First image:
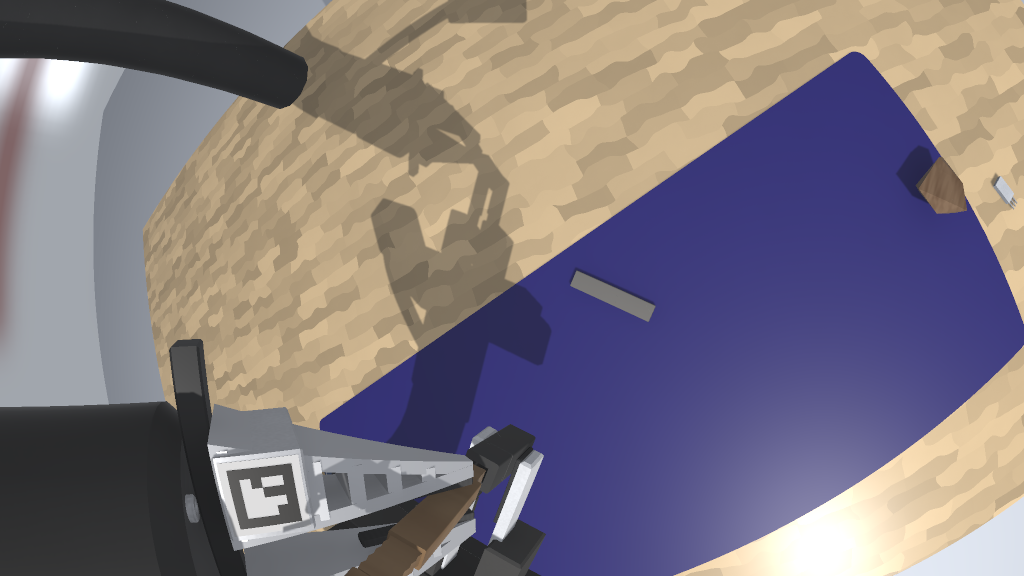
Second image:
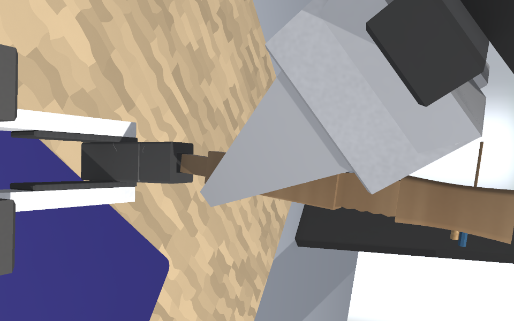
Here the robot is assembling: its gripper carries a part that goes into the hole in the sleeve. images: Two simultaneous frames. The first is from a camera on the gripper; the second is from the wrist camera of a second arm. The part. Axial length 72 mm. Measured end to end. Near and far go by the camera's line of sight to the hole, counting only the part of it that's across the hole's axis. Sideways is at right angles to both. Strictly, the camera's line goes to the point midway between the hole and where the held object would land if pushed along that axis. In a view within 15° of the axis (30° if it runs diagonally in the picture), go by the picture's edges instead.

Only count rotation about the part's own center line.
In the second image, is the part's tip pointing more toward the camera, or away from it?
away
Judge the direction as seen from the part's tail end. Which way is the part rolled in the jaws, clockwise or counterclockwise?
clockwise
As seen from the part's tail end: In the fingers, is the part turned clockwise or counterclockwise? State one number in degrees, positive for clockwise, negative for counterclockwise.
20
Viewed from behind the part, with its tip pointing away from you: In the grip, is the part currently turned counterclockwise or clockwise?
clockwise
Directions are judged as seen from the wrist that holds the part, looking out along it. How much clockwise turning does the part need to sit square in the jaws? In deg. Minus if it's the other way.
-20
